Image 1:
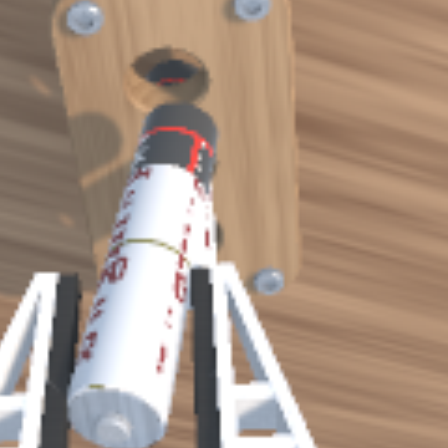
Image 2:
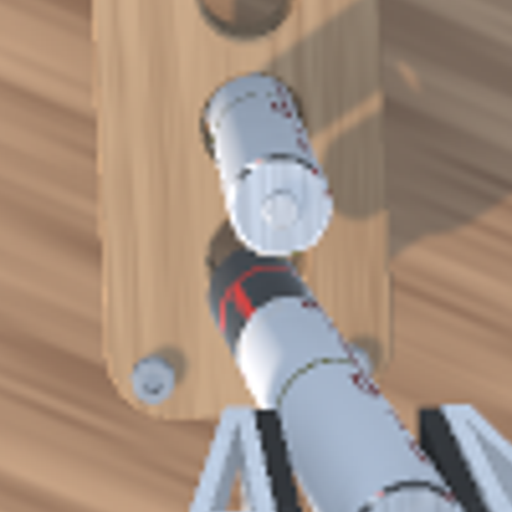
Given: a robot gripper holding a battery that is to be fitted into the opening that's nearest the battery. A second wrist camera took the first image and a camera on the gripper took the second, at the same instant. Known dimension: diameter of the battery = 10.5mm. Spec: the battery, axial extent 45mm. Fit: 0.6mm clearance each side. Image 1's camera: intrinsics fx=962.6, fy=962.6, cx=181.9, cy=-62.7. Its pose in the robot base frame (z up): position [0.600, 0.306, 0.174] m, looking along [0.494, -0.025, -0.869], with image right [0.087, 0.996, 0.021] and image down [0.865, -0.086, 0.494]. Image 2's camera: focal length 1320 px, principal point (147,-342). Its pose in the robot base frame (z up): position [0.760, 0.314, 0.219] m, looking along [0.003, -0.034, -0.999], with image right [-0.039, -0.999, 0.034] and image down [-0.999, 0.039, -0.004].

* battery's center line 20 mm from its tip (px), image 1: (156,238)
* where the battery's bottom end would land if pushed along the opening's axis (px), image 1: (179,87)
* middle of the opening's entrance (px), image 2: (259,260)
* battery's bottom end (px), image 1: (181,129)
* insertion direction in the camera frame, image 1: [-0.02, -0.49, 0.87]

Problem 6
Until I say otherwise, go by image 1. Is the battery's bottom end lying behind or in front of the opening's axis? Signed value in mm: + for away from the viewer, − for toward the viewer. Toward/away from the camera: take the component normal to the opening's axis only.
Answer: 1

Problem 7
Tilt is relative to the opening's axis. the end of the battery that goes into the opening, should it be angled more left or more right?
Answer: left
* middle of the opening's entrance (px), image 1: (166,82)

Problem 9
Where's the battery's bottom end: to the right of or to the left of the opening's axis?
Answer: right
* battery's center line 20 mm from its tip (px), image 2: (310,386)
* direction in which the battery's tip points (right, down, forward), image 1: [0.15, -0.49, 0.86]

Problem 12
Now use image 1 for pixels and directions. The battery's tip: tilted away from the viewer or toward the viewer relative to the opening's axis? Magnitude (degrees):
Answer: 0°
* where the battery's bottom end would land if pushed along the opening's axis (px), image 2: (243,253)
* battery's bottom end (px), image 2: (252,290)

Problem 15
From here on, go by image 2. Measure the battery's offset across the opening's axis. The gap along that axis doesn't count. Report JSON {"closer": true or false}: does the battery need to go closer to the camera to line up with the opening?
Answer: {"closer": false}

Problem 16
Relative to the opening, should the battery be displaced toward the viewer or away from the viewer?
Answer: Away from the viewer
